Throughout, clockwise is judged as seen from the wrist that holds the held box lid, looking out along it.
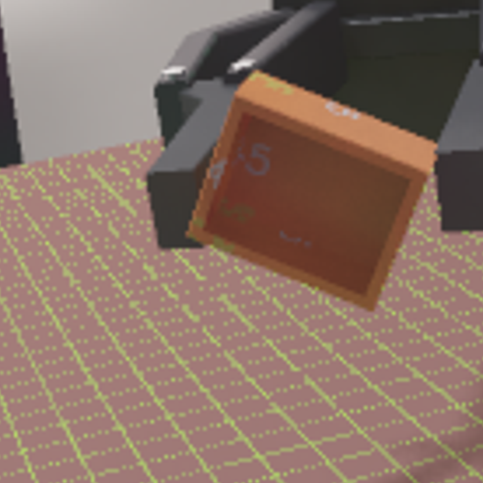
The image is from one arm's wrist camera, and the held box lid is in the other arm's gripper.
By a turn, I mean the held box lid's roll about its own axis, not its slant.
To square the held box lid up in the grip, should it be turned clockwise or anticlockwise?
clockwise
